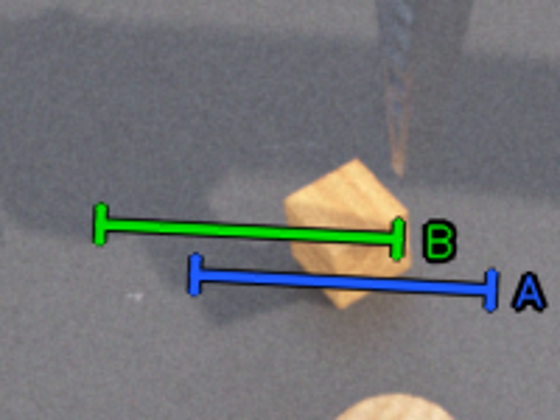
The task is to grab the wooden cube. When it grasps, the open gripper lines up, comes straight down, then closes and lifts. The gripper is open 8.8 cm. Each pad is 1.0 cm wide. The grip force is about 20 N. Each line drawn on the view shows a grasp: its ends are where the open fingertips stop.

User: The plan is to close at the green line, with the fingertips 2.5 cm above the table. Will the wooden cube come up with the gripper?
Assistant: No
